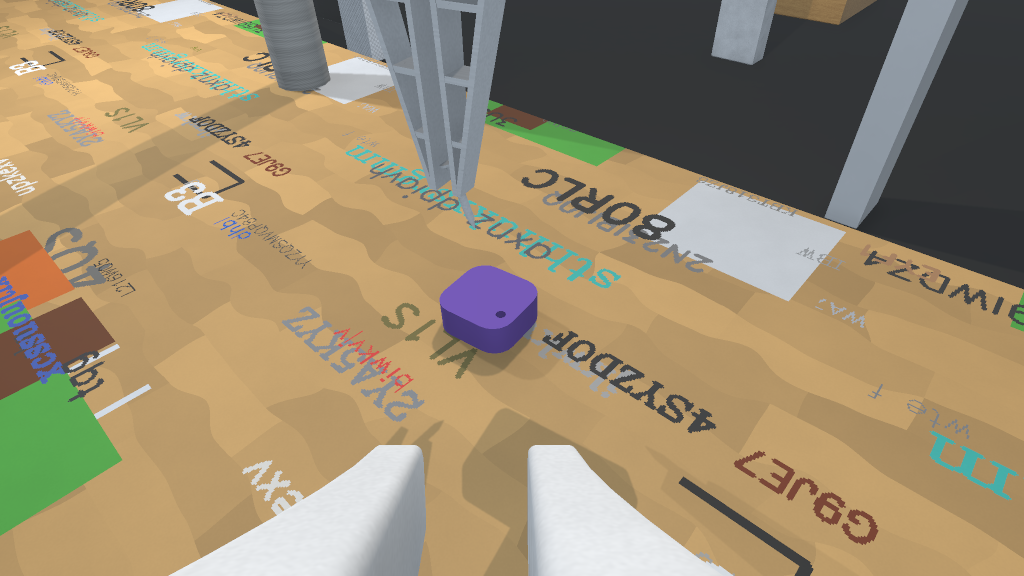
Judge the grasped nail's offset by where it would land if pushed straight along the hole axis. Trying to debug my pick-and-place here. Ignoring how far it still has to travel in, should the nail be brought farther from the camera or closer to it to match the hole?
Closer

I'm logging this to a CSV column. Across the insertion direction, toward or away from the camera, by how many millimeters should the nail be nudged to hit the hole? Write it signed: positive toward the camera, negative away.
6

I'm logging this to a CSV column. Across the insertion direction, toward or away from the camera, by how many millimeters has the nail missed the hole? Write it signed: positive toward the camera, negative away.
-6

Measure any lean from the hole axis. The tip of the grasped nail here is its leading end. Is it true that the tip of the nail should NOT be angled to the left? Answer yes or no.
no

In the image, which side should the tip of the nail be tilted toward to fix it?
Left

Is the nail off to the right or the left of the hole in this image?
The left

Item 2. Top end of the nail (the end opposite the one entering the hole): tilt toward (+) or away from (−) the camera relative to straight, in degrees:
-13°
